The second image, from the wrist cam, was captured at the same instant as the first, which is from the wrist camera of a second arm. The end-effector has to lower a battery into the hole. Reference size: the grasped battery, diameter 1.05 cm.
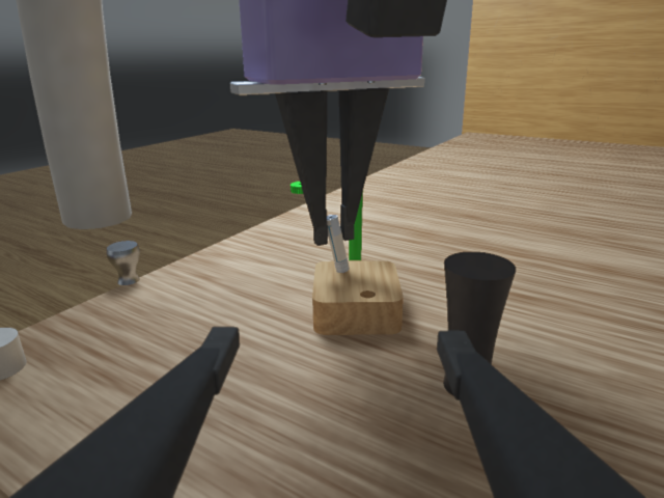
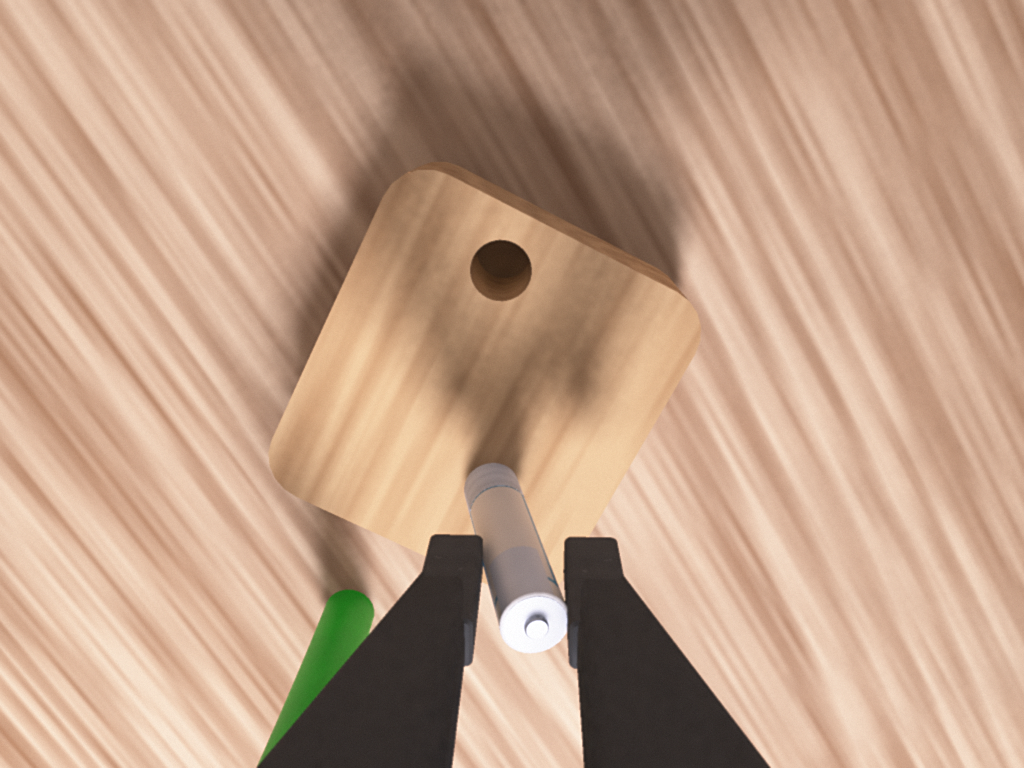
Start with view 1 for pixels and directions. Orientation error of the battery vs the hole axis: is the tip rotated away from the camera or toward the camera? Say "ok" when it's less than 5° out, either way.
ok
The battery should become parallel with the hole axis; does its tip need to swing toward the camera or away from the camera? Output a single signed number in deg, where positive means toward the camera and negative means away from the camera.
1.2
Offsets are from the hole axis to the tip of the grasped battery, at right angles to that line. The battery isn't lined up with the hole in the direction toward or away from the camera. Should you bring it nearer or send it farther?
Nearer
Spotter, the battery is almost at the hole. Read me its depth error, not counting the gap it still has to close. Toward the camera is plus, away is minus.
-37 mm
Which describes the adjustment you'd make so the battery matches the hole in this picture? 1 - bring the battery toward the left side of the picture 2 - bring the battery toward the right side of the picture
2
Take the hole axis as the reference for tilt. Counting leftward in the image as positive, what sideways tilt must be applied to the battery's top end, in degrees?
-11.4°
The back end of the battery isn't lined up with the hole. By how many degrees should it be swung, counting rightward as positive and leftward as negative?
+11.4°
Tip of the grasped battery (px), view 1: [343, 270]
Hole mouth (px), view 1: [367, 294]
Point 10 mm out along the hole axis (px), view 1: [367, 281]
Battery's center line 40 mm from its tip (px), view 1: [331, 222]
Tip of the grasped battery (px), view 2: [491, 487]
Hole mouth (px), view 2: [500, 270]
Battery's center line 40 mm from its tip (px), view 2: [530, 608]
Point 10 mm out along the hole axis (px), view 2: [499, 280]
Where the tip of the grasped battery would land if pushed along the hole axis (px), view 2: [491, 484]
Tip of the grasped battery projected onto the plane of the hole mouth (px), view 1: [343, 271]
